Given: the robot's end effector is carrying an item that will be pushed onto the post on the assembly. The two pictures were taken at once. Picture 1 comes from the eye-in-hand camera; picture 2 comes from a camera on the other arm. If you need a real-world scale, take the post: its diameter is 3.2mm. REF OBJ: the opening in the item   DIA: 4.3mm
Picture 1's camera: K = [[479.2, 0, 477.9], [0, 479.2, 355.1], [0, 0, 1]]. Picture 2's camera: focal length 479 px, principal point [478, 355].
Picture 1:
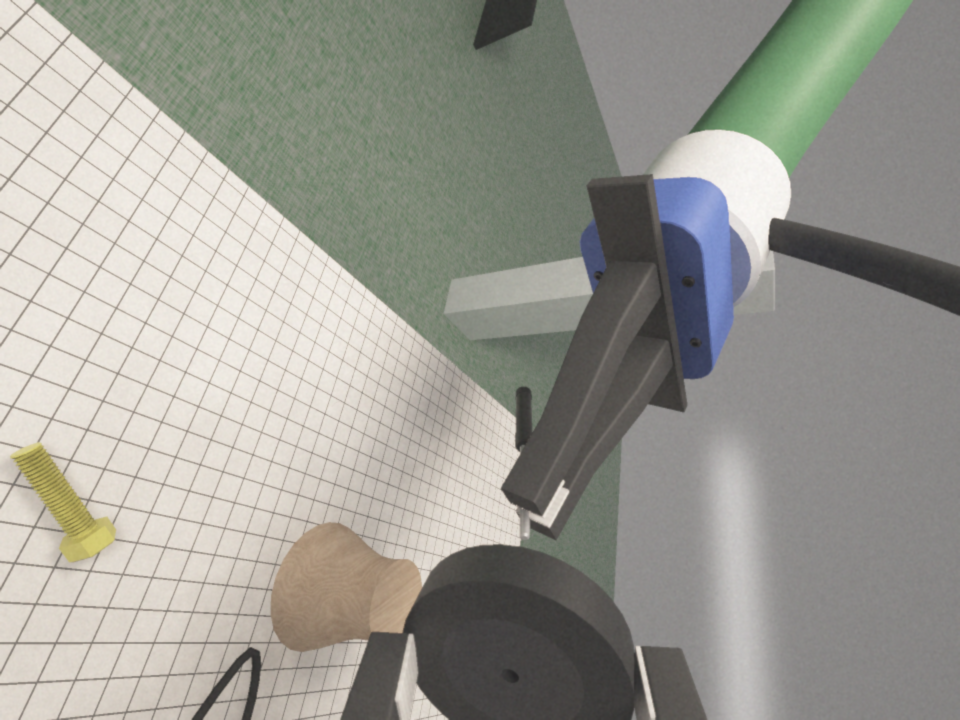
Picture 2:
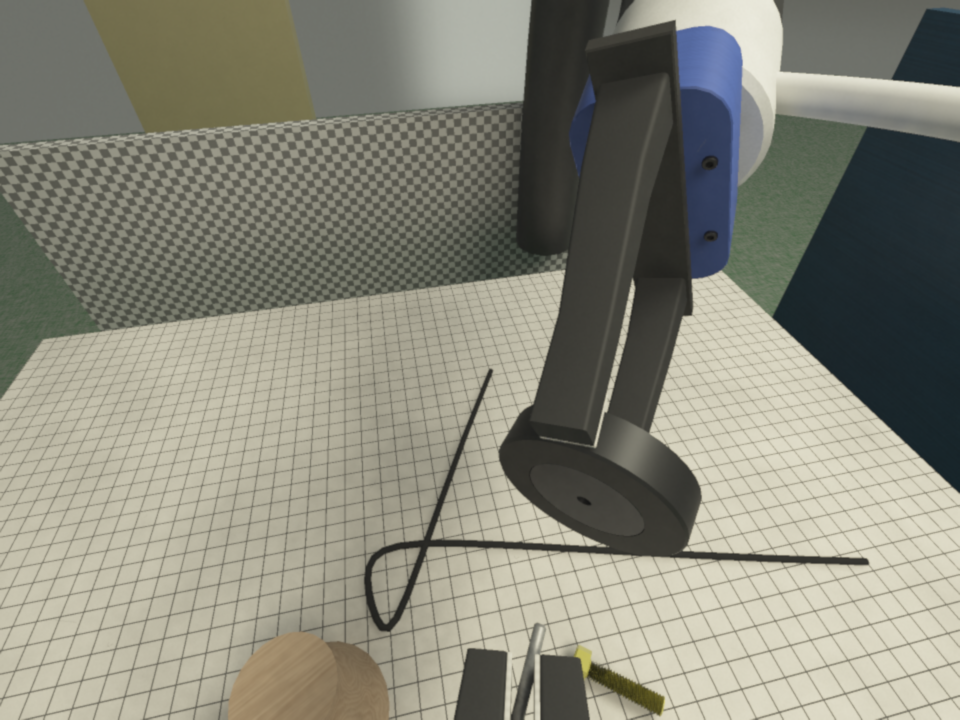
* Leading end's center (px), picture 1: [521, 630]
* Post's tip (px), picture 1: [524, 538]
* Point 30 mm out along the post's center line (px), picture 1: [525, 628]
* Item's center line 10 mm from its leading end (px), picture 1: [512, 666]
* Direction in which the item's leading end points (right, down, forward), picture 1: [0.29, -0.34, 0.89]
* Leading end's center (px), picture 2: [584, 500]
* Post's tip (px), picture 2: [540, 623]
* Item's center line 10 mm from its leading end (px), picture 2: [597, 471]
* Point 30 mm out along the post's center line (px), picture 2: [569, 506]
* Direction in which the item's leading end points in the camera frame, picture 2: [-0.50, 0.70, -0.50]
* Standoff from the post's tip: 32.7 mm
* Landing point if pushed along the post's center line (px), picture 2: [553, 628]
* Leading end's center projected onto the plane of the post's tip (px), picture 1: [521, 530]

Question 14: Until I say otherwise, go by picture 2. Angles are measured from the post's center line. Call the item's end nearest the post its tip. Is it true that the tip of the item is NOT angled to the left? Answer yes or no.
no

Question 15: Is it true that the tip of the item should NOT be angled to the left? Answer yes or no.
yes

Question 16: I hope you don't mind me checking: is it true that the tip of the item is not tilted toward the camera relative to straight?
No

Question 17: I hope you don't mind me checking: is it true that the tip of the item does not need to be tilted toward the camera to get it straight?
Yes
